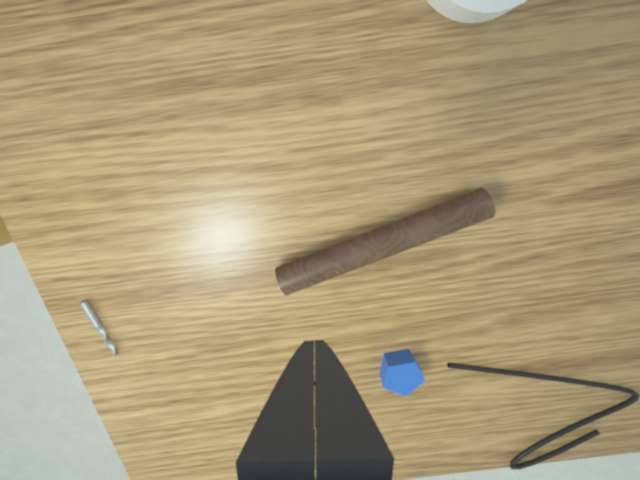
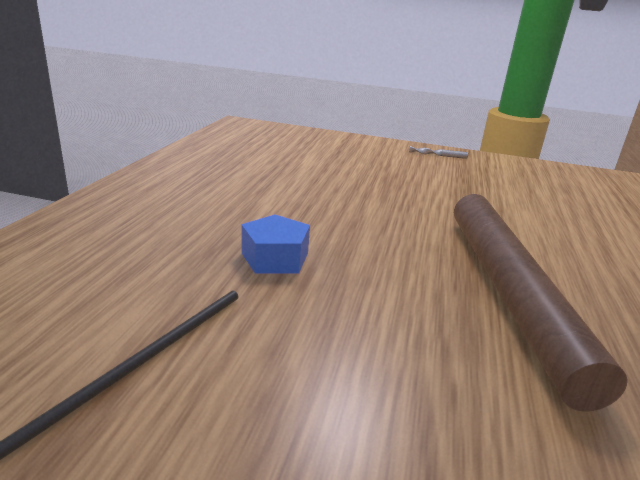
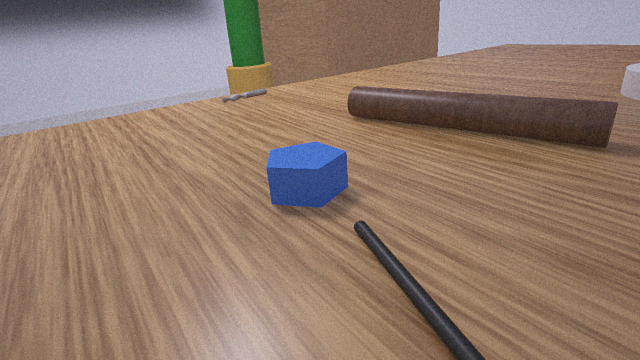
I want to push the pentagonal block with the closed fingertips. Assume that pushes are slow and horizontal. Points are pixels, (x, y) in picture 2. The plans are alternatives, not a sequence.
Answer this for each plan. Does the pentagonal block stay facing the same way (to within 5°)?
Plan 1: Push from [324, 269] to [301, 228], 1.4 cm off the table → No.
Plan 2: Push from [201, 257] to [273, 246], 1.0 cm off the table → Yes.
